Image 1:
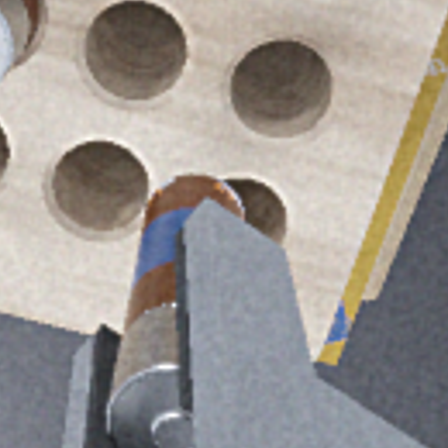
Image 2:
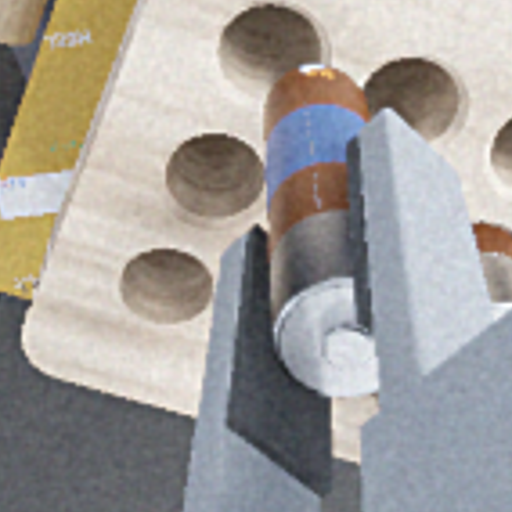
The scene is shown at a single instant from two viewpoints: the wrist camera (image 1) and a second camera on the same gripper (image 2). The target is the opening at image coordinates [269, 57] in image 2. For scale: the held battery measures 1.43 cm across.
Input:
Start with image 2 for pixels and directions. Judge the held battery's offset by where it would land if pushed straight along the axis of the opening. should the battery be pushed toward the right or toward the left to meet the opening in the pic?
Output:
toward the left
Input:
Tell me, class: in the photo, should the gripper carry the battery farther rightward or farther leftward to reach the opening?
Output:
It should carry it farther leftward.
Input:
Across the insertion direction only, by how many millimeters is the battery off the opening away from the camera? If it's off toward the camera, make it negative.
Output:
+5.4 mm
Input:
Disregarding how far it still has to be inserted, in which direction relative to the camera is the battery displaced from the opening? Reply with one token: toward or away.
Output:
away
